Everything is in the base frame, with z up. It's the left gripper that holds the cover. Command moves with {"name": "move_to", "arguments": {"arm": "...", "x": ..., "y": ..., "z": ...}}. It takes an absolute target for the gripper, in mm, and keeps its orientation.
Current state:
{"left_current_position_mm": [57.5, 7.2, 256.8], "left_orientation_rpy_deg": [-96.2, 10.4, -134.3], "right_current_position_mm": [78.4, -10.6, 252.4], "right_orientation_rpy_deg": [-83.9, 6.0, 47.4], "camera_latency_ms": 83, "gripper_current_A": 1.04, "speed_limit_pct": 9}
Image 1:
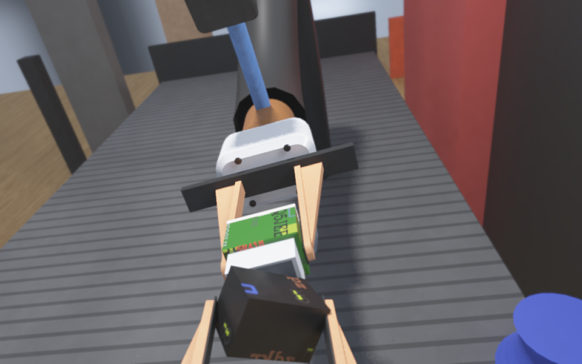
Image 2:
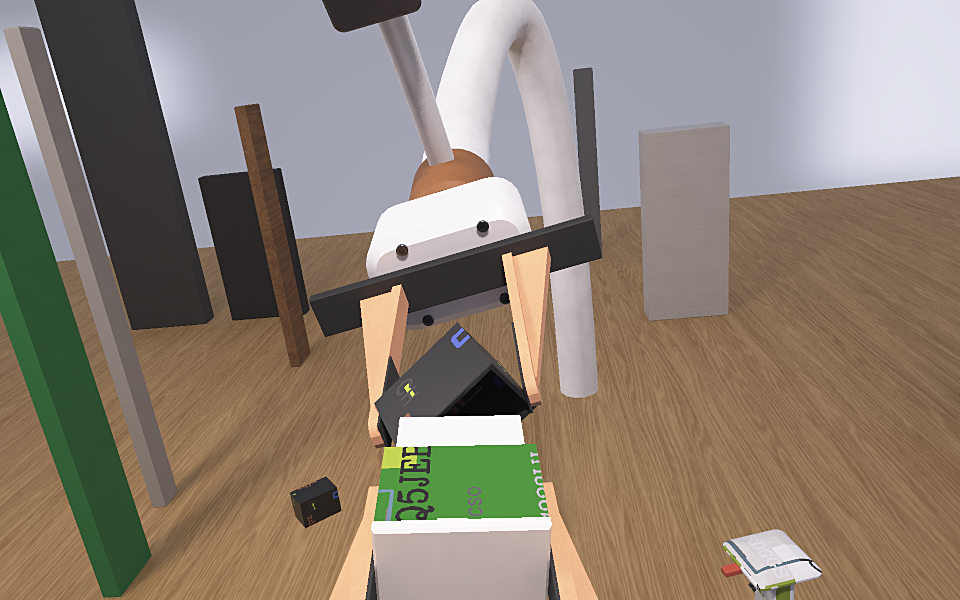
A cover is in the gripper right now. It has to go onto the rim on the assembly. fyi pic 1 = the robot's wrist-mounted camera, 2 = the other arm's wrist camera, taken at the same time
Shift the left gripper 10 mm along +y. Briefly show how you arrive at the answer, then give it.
Now at [57.5, 7.2, 256.8]
Move by [0.0, 10.0, 0.0]
x: 57.5 + 0.0 = 57.5
y: 7.2 + 10.0 = 17.2
z: 256.8 + 0.0 = 256.8
Answer: {"name": "move_to", "arguments": {"arm": "left", "x": 57.5, "y": 17.2, "z": 256.8}}
